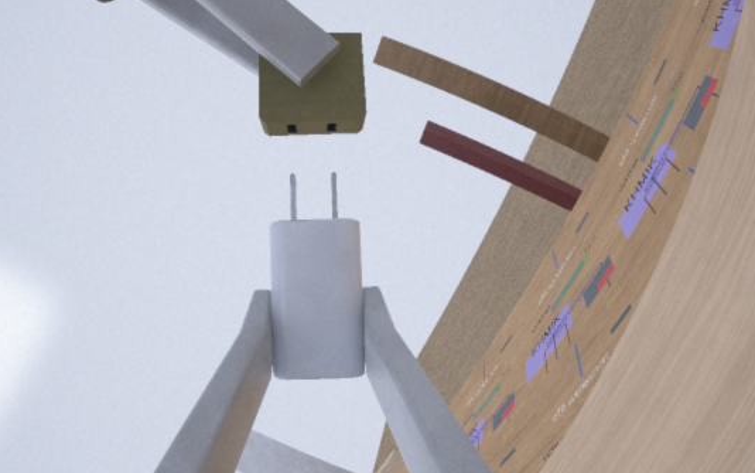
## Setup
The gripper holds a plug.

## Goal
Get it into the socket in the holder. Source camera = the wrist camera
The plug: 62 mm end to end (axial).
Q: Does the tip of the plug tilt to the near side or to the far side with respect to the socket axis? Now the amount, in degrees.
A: 0.0 degrees
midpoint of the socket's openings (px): (311, 128)
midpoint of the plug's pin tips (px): (313, 175)
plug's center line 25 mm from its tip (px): (315, 254)
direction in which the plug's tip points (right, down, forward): [-0.03, -0.99, 0.11]
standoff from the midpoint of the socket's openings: 16 mm
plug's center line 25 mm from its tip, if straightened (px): (315, 254)
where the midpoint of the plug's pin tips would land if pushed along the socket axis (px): (311, 128)
